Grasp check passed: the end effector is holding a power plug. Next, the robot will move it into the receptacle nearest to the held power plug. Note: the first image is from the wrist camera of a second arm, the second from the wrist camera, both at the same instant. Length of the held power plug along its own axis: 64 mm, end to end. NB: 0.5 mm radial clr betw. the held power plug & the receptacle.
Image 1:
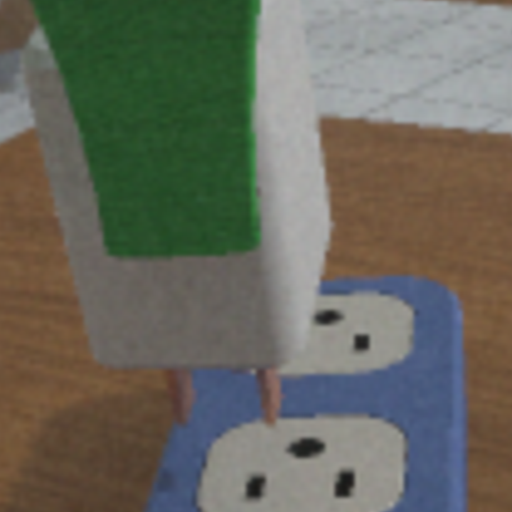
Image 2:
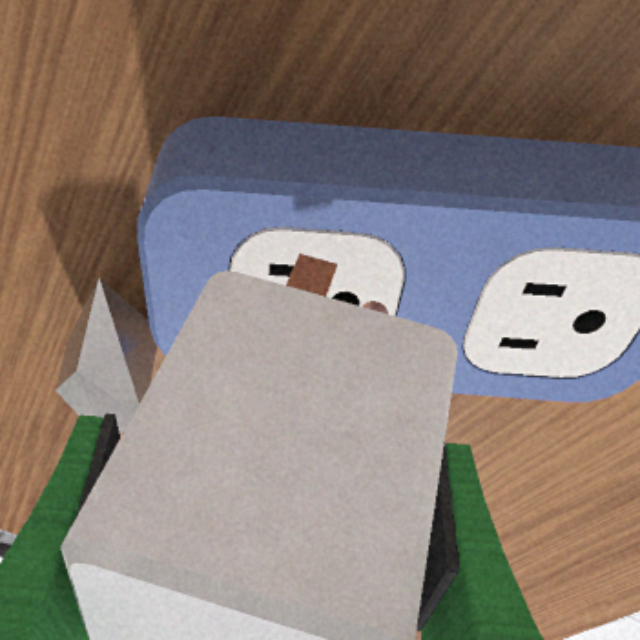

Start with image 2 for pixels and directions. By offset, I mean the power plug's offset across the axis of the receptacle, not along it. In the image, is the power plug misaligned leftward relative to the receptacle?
No
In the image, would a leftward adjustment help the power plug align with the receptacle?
Yes
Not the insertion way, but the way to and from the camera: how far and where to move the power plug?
8 mm farther from the camera
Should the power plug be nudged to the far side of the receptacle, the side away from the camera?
Yes
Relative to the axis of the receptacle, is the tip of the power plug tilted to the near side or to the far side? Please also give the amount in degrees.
2 deg to the far side
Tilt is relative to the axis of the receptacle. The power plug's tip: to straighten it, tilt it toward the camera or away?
Toward, by 2°.
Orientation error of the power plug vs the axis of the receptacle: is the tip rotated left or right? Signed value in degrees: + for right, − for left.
12
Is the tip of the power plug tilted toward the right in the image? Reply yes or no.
yes
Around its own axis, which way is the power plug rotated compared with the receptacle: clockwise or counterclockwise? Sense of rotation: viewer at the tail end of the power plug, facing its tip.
Clockwise
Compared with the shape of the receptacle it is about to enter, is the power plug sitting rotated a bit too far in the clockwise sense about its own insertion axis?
Yes
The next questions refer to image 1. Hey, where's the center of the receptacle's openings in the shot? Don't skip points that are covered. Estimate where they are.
(302, 467)
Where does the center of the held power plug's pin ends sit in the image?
(235, 390)
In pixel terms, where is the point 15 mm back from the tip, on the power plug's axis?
(220, 305)
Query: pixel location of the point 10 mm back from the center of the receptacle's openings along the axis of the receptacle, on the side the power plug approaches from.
(296, 405)
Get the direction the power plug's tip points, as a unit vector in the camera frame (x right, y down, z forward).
[0.17, 0.74, 0.66]
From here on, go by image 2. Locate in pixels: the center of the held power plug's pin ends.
(340, 301)
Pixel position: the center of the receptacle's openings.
(313, 301)
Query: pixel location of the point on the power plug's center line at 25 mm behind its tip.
(305, 405)
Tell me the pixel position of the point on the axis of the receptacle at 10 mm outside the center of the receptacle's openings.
(312, 337)
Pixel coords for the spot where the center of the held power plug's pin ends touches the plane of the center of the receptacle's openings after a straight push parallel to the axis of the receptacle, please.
(340, 262)
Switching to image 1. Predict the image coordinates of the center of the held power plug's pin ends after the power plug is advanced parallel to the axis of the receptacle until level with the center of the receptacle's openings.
(244, 457)
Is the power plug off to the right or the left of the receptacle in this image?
The left
